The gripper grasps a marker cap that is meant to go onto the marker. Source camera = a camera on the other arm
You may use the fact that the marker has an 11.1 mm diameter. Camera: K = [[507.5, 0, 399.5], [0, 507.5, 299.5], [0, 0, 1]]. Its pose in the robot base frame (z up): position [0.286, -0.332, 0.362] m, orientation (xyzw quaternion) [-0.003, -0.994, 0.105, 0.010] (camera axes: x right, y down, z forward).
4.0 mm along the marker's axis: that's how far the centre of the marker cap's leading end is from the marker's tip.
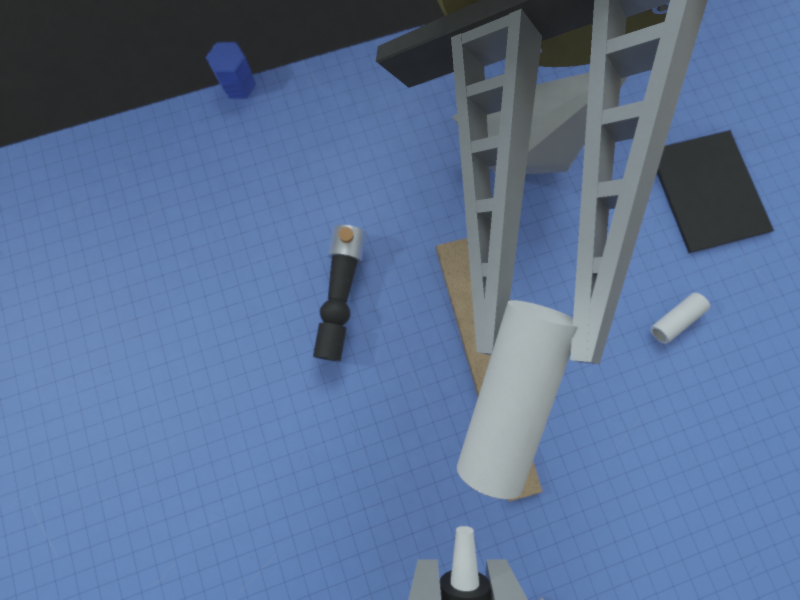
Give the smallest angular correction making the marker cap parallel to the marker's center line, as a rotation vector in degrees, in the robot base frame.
[13, 3, 14]
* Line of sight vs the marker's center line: 65°
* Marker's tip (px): (464, 530)

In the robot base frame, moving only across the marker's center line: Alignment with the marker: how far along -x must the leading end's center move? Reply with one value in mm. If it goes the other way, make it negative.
-8.2
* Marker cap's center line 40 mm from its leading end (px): (542, 315)
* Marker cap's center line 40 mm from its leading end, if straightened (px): (488, 304)
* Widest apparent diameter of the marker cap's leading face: 70 px
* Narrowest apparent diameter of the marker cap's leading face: 33 px

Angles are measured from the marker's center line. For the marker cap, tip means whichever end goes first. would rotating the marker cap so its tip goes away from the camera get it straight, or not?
no

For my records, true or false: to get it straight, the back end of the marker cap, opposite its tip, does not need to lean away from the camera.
False
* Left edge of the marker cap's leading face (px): (456, 467)

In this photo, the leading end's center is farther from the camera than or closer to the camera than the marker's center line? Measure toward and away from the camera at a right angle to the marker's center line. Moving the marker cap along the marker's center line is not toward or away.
Farther

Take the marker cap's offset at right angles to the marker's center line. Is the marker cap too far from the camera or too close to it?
Too far from the camera, by 18.0 mm.
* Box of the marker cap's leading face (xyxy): [456, 458, 522, 500]
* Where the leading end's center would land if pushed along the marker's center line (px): (489, 495)

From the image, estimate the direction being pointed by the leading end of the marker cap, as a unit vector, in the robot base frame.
[0.24, 0.87, -0.42]

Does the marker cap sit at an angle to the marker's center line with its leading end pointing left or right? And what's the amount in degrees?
Left, 16°

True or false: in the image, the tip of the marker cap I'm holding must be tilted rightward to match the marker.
True

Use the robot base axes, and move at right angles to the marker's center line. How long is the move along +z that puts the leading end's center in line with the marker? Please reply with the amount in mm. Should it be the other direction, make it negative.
+16.5
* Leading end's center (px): (489, 478)
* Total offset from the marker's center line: 18.8 mm
